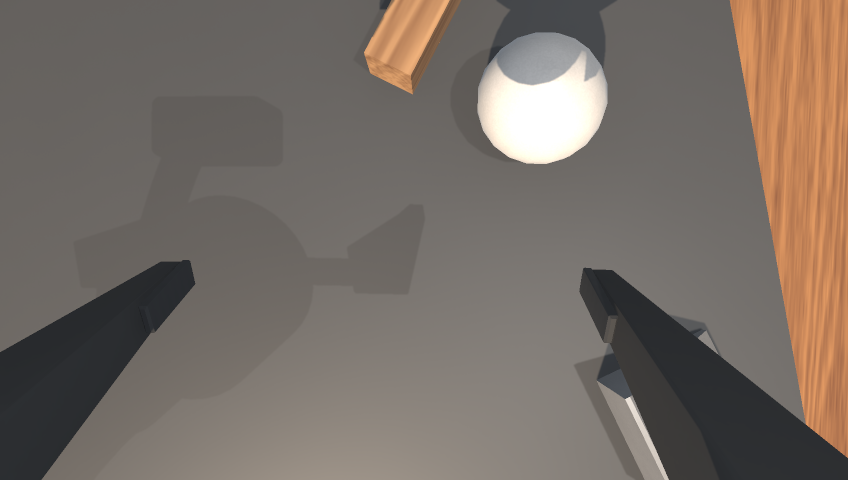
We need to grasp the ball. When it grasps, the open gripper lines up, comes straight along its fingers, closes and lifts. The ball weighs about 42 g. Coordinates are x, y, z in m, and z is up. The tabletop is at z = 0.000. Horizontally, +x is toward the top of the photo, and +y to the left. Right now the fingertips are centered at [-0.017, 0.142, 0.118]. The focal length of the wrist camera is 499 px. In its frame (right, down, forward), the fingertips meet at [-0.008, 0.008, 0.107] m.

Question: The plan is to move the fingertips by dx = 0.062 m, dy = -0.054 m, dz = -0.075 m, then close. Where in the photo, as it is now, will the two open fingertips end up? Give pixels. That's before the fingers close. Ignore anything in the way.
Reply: [438, 104] and [663, 107]

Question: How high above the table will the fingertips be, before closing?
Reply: 0.043 m

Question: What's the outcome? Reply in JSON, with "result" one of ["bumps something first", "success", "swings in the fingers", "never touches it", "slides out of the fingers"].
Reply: {"result": "slides out of the fingers"}

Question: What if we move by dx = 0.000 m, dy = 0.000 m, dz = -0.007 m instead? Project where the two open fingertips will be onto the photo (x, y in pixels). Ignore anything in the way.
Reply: [207, 271] and [571, 278]

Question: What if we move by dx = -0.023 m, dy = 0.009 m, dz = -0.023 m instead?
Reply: [196, 361] and [519, 368]
